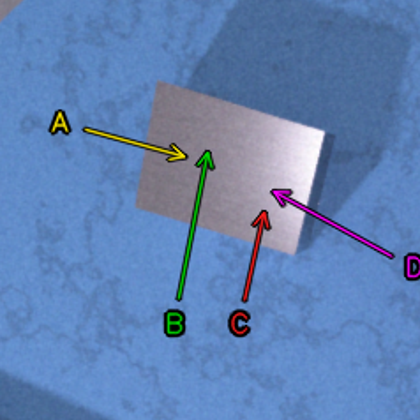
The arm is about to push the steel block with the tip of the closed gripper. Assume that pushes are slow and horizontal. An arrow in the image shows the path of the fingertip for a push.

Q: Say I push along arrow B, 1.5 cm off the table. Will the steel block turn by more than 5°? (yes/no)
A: yes

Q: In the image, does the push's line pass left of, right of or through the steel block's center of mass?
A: Left of it

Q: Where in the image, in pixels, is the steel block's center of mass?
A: (238, 170)

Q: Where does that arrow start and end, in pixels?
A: From (178, 298) to (207, 152)
